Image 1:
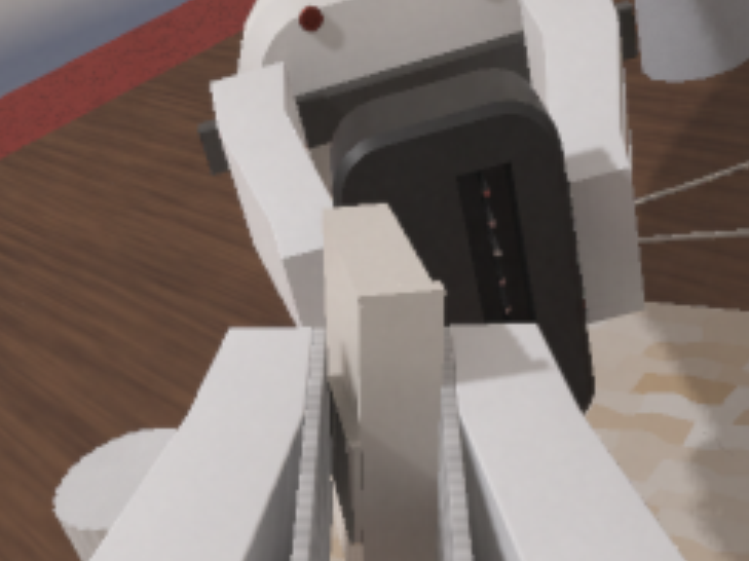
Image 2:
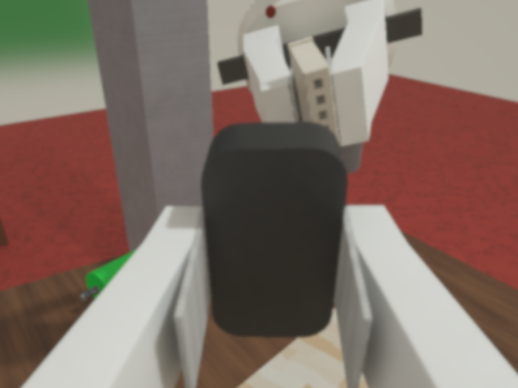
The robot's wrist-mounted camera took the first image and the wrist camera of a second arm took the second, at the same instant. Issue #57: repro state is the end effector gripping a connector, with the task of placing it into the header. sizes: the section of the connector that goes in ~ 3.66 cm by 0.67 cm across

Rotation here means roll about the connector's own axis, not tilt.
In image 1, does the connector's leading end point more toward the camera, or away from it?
Away
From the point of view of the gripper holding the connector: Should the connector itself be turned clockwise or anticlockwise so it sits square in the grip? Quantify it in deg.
0°
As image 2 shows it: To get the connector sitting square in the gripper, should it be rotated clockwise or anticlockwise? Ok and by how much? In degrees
0°
